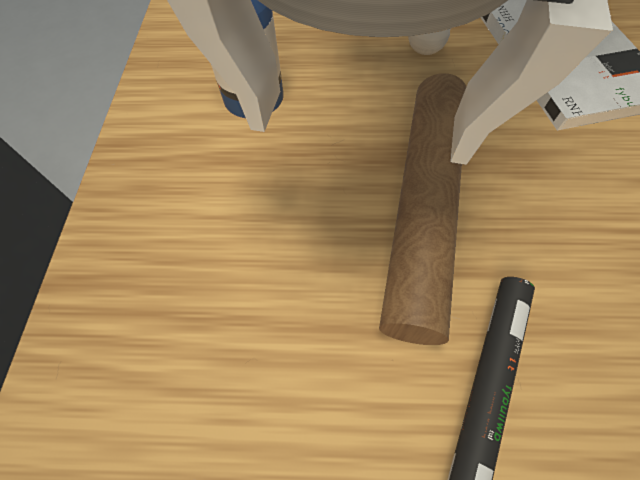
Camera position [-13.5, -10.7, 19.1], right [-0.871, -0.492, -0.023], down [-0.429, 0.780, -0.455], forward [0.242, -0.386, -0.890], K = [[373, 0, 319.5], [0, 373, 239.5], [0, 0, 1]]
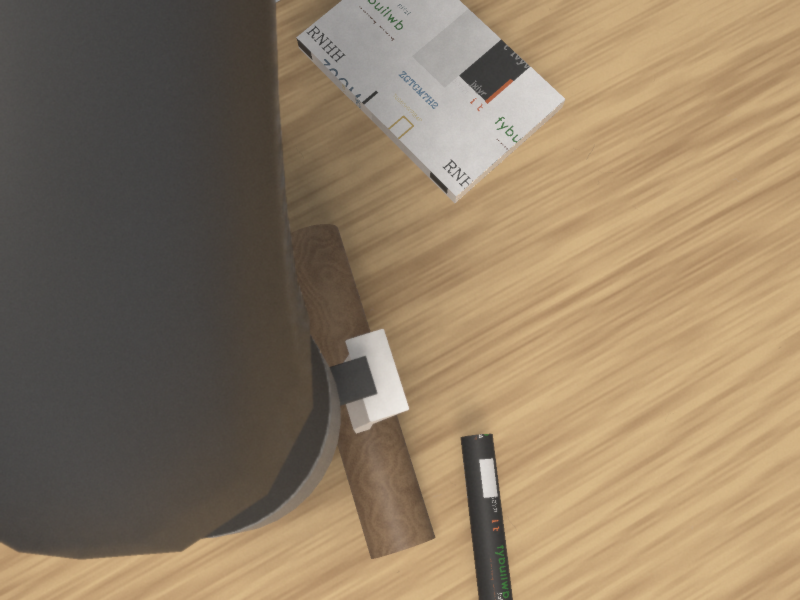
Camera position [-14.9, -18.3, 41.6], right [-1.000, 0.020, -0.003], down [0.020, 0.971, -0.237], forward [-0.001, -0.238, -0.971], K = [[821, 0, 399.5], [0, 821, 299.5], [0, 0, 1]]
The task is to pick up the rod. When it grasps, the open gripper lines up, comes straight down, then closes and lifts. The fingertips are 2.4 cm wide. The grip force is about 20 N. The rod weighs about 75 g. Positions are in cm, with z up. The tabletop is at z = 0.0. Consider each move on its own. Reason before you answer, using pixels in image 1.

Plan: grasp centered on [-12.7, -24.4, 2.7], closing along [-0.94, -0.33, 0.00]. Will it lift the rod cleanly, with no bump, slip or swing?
Open fingertips: [371, 165] and [511, 183]
Their height above the table: 2.7 cm
Way in: clear.
The fingers overlap it by 0.4 cm from their tips.
They meet a corner or a slope.
That's too steep for friction to hold.
Answer: No

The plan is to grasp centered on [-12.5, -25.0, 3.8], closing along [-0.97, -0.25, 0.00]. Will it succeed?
Open fingertips: [374, 138] and [519, 166]
Their height above the table: 3.8 cm
Way in: clear.
Between the pads: nothing. They close 0.6 cm short of it.
Answer: No.

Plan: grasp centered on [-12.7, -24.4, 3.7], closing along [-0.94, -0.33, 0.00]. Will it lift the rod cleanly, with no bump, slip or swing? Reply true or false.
Open fingertips: [373, 154] and [519, 173]
Their height above the table: 3.7 cm
Way in: clear.
Between the pads: nothing. They close 0.5 cm short of it.
Answer: false

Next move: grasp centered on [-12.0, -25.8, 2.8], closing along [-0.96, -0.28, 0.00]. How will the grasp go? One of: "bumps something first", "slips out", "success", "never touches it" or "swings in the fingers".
Open fingertips: [372, 139] and [507, 160]
Their height above the table: 2.8 cm
Way in: clear.
The fingers overlap it by 0.3 cm from their tips.
They meet a corner or a slope.
That's too steep for friction to hold.
Answer: slips out

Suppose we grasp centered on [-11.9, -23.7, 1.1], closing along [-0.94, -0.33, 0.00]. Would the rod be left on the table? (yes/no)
Open fingertips: [351, 186] and [481, 203]
Their height above the table: 1.1 cm
Way in: clear.
The fingers overlap it by 2.0 cm from their tips.
Width at the pads: 3.1 cm
Once gripped, the pads press on it head-on.
Weight: about 75 g
Center of mass: [429, 194], 0.1 cm horizontally from the middle of where it's gripped
The pads can hold that.
Answer: no
